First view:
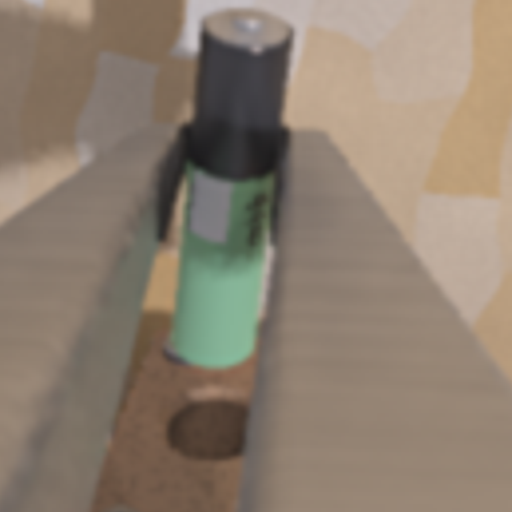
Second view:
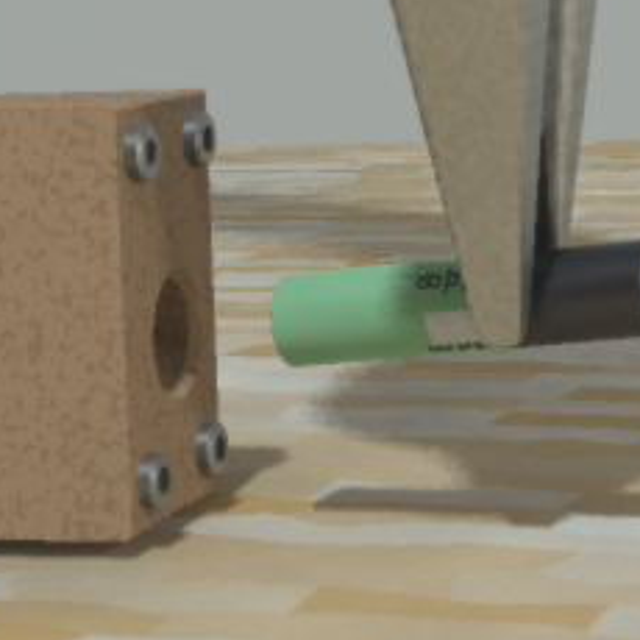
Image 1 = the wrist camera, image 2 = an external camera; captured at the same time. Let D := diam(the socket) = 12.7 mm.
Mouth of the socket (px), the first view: [214, 422]
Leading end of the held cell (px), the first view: [212, 340]
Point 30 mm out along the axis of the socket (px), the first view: [215, 217]
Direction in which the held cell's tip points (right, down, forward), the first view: [-0.12, 0.90, 0.42]
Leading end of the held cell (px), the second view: [289, 320]
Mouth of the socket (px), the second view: [177, 333]
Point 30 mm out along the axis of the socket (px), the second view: [431, 332]
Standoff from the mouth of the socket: 13.3 mm
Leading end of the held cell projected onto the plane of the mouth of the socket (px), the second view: [177, 321]
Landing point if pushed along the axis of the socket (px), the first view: [212, 429]
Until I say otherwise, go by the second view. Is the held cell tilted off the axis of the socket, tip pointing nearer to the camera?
No
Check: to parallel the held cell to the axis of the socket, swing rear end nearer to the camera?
No
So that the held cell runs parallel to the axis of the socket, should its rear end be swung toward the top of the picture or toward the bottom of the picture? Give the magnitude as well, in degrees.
Down, 5 degrees
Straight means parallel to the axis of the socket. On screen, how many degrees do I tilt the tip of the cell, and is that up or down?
5°, up
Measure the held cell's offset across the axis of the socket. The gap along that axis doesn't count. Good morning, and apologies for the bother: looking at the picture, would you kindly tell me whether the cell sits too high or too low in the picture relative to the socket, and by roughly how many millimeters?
Too high, by 1.4 mm
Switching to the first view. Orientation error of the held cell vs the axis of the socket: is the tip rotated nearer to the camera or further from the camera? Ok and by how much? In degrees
Further, 7 degrees
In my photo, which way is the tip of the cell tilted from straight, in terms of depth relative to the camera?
Away from the camera
